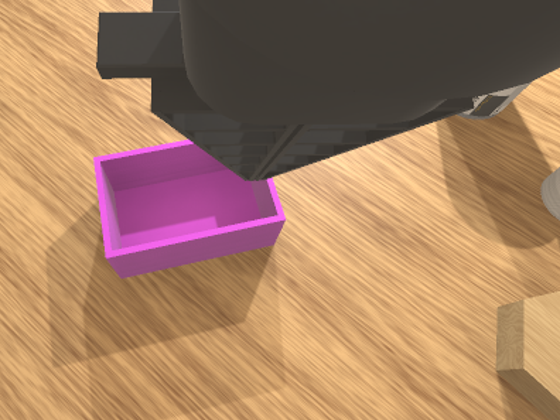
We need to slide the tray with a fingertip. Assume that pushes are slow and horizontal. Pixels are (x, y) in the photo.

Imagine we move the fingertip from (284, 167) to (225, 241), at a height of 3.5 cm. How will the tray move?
It slides, and turns clockwise by about 35° (seen from above).
